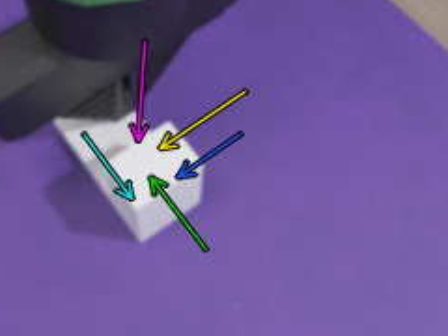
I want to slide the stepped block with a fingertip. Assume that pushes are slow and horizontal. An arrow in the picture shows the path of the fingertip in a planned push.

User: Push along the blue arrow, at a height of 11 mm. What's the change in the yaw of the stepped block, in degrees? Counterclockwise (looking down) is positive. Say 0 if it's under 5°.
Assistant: -29
